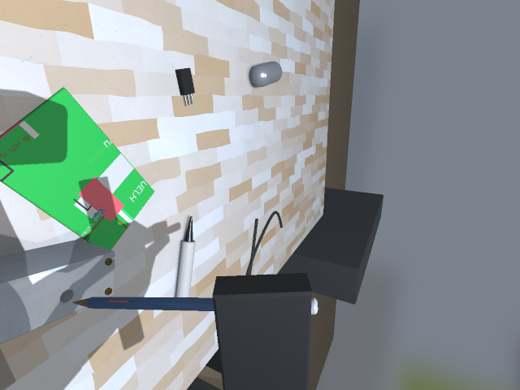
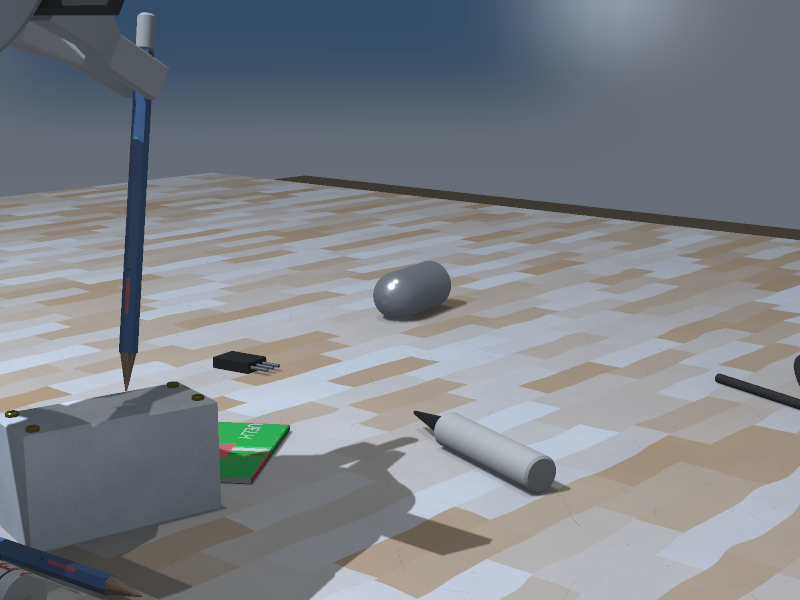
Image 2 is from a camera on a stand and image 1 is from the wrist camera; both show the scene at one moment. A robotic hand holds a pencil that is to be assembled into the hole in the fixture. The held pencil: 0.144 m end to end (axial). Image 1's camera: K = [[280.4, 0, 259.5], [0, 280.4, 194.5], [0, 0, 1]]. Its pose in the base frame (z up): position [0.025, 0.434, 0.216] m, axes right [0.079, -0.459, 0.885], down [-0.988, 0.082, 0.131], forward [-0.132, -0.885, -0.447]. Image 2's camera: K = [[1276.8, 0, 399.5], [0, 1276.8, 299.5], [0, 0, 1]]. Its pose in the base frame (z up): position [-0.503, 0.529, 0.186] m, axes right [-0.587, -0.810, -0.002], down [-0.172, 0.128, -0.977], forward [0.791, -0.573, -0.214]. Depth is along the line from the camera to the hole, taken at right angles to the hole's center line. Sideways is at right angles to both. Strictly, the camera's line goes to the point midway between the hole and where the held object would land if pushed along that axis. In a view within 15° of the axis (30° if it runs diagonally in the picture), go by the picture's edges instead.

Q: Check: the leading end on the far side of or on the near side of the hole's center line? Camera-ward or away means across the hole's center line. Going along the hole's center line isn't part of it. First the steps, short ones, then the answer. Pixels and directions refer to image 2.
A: Image 2: leading end at (126, 390), hole at (126, 406)
Image 1: leading end at (73, 302), hole at (67, 296)
Let g be the gap along the axis, d the offset away from image 2's camera, and s the offset to the right in image 2
s ≈ 0.1 mm
In image 2 it looks 5.8 mm out along the axis: 0.96 g + 0.29 d = 5.8
In image 1 it looks 1.4 mm across the axis (down is positive): -0.93 d - 0.37 s = 1.4
Solving: g = 6.5 mm, d = -1.5 mm
Final answer: near side

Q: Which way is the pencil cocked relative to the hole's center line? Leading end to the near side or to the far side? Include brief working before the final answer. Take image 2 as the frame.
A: If it were straight, the pencil would be seen about 74° from end-on
It's seen about 90° from end-on
Its rear end leans 90 - 74 = 16° to the far side, so its leading end points to the near side
Final answer: near side

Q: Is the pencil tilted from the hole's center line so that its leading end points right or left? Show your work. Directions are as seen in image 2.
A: Leading end at (126, 390)
50 mm back along its center line: (133, 258)
If it were straight, that would be at (119, 259)
The difference has a component of 14.1 px right
At about 2.75 px/mm, that's 14.1 / 2.75 = 5.1 mm
Its rear end leans asin(5.1 / 50) = 6° that way, so its leading end points left
Final answer: left
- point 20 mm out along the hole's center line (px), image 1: (87, 306)
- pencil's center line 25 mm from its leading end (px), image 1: (106, 302)
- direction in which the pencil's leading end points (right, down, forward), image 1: [-0.96, 0.09, 0.28]
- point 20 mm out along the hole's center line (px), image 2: (124, 355)
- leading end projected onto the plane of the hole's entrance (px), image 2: (127, 407)
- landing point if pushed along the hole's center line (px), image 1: (66, 299)
